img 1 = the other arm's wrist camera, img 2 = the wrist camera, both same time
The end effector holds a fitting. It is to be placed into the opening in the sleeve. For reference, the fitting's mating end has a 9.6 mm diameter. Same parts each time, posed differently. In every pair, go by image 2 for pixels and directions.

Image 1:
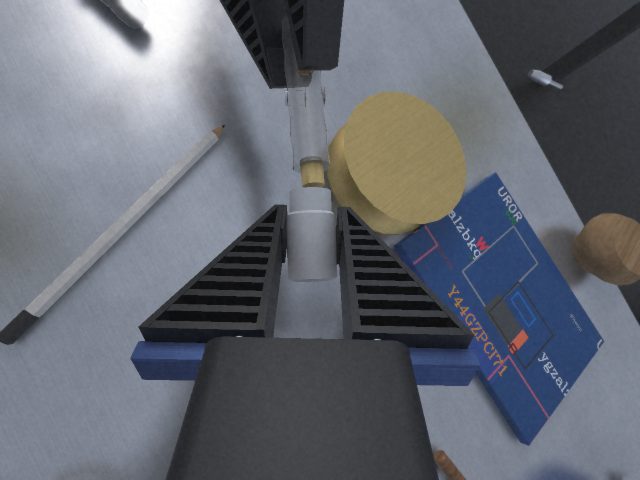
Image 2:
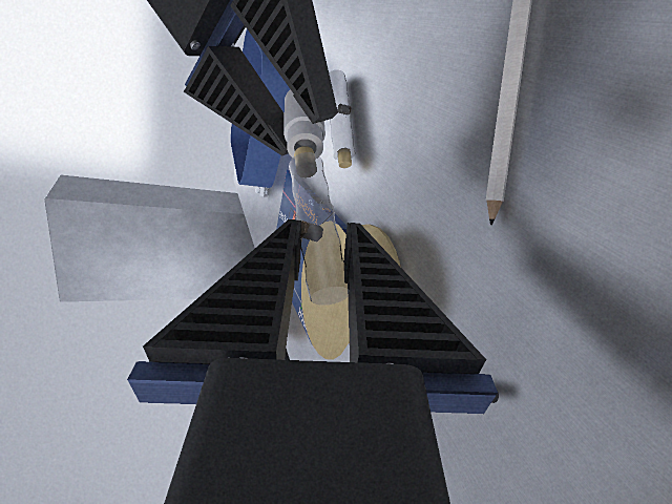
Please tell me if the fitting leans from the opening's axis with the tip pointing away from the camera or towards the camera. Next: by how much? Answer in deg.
0°
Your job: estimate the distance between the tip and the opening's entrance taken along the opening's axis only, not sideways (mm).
2.5 mm

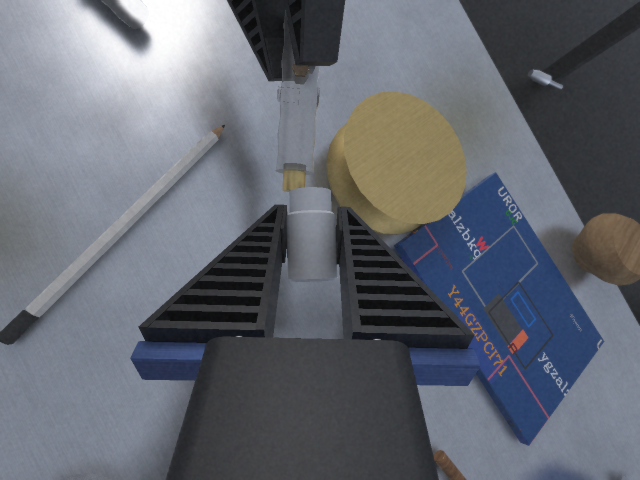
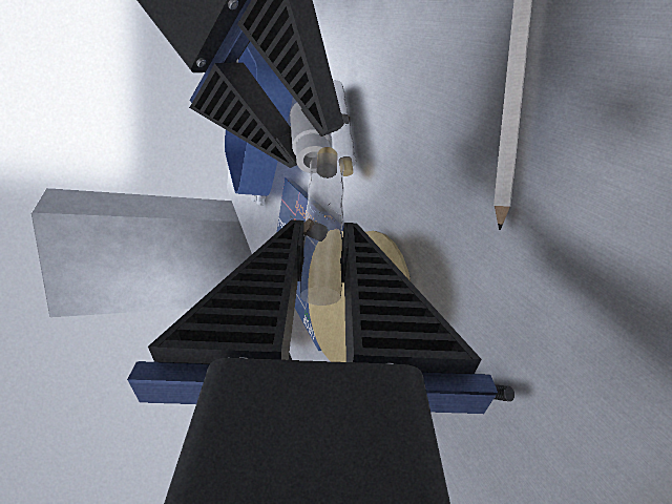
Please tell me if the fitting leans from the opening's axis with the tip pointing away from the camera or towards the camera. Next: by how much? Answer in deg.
away, 1°
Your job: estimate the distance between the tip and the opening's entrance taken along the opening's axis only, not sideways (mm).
0.8 mm

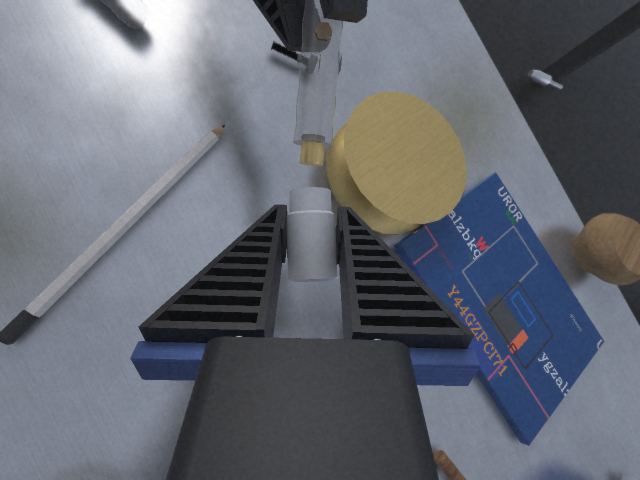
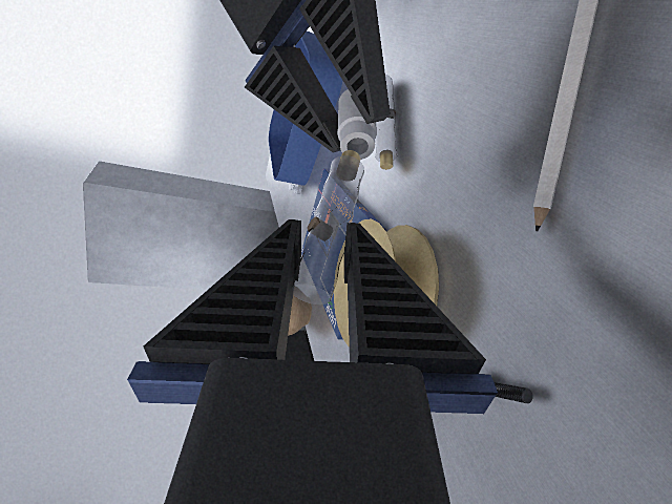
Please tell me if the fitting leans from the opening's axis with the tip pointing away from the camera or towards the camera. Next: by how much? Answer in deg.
away, 2°
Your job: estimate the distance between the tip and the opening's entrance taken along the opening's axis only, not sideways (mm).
10.4 mm

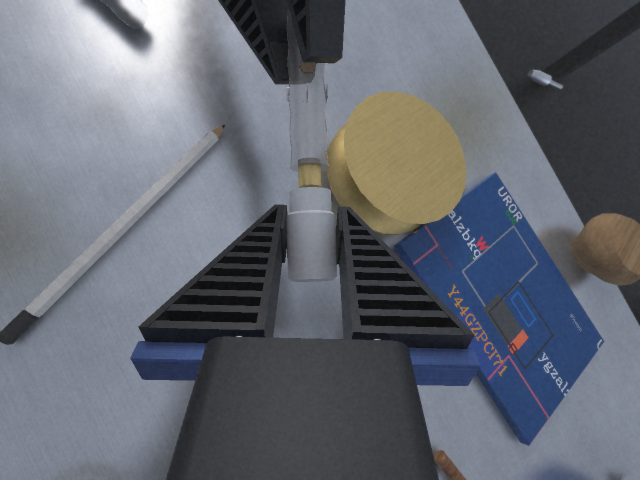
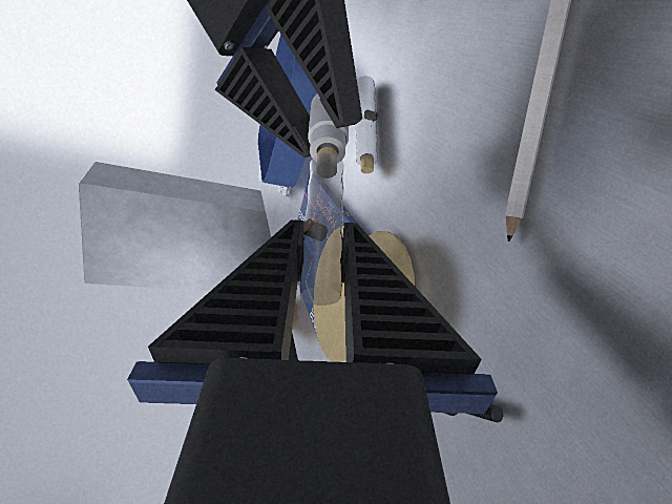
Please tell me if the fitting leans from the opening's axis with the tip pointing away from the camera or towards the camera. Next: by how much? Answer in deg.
0°
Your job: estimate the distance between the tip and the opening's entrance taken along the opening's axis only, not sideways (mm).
1.9 mm

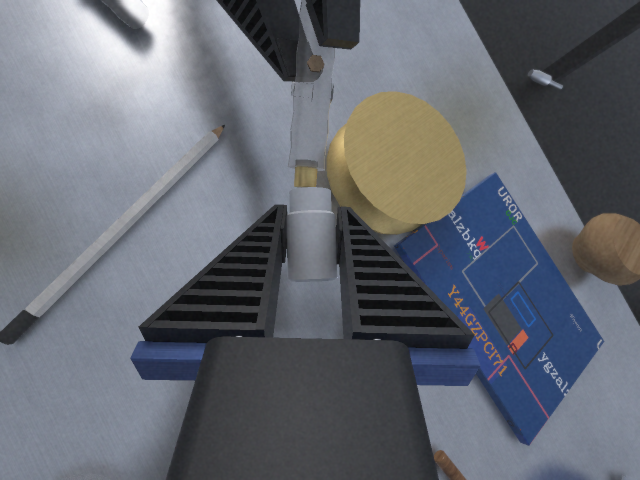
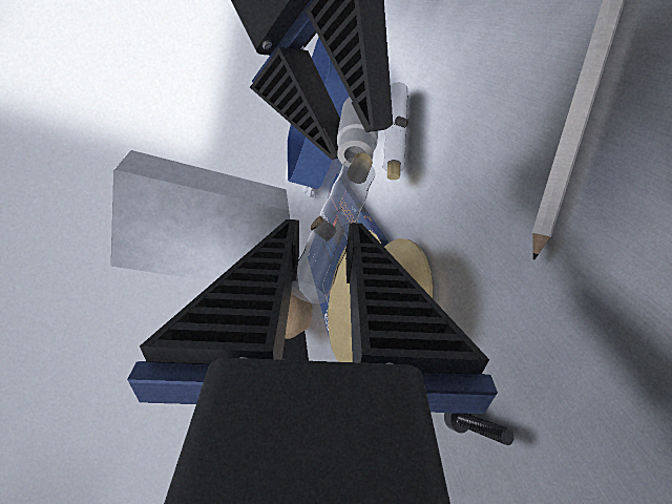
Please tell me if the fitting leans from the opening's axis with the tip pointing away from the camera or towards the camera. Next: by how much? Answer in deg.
away, 1°
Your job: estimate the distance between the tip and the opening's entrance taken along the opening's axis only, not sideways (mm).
2.6 mm
